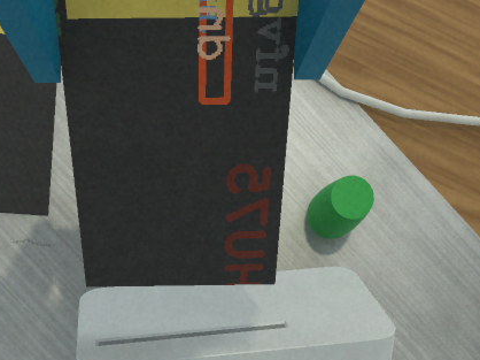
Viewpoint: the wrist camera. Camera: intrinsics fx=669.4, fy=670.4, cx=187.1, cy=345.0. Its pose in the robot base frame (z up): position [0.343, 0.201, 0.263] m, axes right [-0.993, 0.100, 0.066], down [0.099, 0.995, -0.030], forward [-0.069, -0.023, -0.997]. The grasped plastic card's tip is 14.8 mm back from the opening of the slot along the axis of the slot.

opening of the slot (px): (192, 333)
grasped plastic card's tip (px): (180, 285)
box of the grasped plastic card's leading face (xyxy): [91, 283, 270, 287]
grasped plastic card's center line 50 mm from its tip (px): (178, 107)
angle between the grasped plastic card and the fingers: 55.4 degrees
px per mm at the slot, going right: 3.4
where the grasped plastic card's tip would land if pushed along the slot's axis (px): (183, 329)
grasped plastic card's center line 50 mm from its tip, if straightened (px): (170, 103)
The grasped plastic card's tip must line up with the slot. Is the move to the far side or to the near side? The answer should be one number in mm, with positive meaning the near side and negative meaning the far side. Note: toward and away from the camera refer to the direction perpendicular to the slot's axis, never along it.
2.3
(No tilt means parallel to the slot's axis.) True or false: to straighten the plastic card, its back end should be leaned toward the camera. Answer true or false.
false
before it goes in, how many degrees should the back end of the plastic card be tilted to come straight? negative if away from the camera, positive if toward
-4.5°
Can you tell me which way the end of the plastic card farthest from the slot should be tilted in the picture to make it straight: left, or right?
Left
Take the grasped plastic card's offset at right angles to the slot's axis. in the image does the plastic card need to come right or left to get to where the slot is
right
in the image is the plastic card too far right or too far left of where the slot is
too far left
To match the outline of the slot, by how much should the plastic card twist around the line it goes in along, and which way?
Anticlockwise, 5.6°.
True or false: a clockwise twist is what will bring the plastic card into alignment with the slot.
False
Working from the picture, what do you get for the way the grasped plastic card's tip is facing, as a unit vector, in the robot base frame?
[0.03, 0.79, -0.62]
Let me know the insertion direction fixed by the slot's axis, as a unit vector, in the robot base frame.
[0.00, 0.83, -0.55]
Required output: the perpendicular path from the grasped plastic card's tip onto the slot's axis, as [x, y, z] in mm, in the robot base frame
[-2.3, 1.4, 2.1]
